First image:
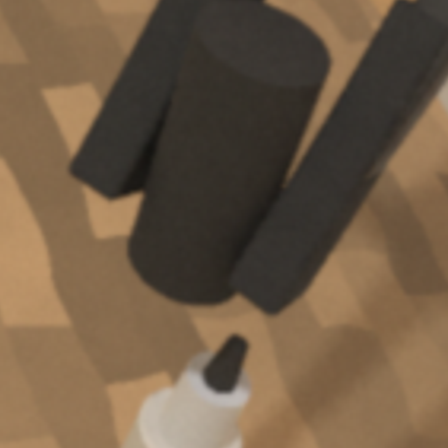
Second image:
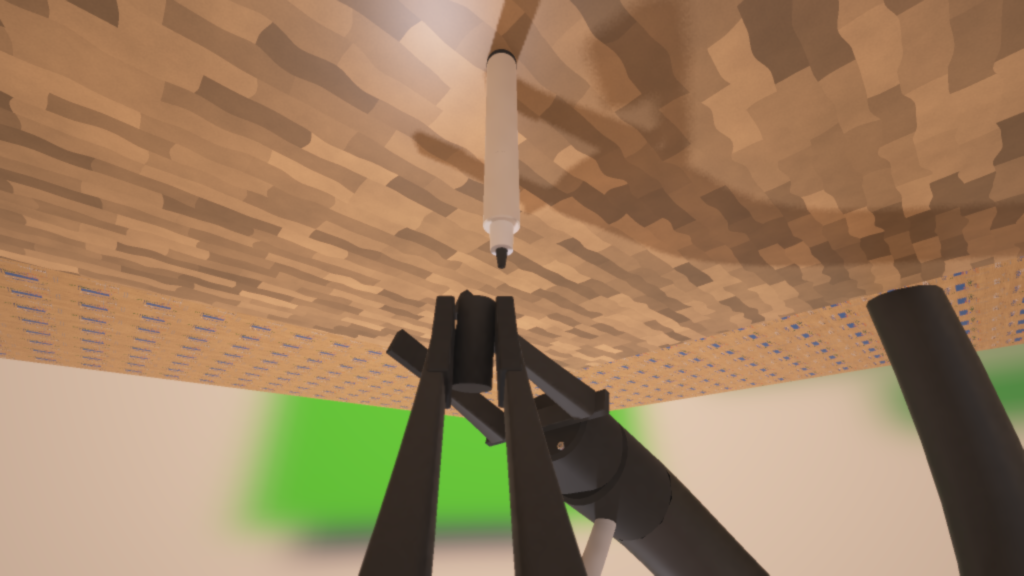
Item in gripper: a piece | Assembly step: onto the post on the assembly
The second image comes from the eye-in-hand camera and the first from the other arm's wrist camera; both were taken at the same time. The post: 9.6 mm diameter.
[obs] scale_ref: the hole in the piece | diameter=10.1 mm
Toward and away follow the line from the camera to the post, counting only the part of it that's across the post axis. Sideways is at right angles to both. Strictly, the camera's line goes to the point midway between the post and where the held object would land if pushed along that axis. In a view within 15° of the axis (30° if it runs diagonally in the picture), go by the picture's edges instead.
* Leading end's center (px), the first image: (185, 262)
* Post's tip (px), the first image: (238, 343)
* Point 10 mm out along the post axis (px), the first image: (266, 288)
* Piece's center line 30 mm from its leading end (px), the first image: (260, 52)
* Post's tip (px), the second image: (501, 266)
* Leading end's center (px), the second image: (477, 302)
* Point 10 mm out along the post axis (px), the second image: (501, 291)
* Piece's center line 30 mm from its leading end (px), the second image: (471, 383)
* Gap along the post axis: 12 mm
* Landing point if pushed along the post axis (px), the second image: (478, 274)
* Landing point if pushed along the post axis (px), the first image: (155, 329)
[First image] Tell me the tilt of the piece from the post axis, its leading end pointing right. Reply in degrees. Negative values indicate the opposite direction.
2
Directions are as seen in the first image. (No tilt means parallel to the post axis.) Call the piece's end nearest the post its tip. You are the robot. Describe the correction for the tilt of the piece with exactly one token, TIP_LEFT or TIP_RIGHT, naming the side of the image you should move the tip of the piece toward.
TIP_LEFT
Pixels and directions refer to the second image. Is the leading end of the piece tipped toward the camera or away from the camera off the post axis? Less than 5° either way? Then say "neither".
neither
